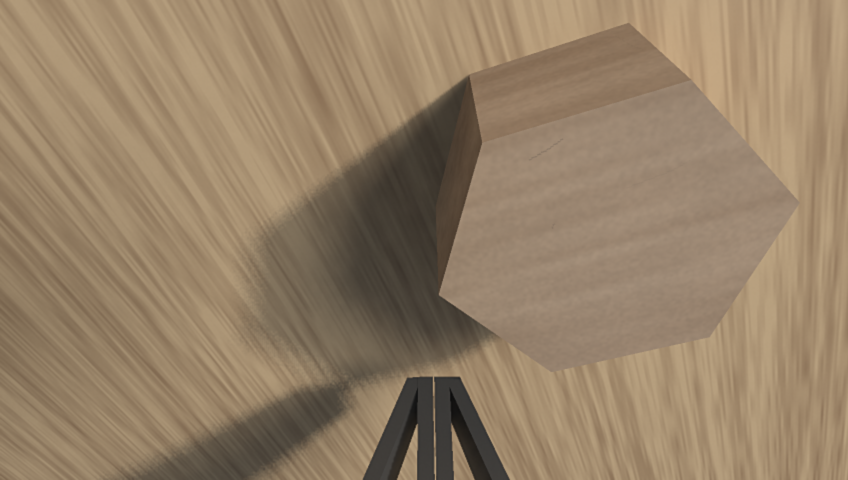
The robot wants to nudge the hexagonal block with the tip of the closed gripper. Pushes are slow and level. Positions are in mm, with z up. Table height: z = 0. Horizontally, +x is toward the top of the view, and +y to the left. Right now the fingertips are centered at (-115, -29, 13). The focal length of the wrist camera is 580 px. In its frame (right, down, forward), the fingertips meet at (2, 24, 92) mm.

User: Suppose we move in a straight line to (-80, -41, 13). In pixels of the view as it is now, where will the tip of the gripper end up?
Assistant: (533, 205)

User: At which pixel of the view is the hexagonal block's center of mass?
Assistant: (588, 204)

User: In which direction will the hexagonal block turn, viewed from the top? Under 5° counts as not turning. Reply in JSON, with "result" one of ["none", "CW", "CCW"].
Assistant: {"result": "CW"}

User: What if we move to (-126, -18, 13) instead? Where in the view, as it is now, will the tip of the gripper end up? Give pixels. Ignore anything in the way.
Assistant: (369, 437)

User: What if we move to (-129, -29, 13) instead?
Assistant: (433, 445)

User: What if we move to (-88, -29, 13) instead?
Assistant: (435, 254)
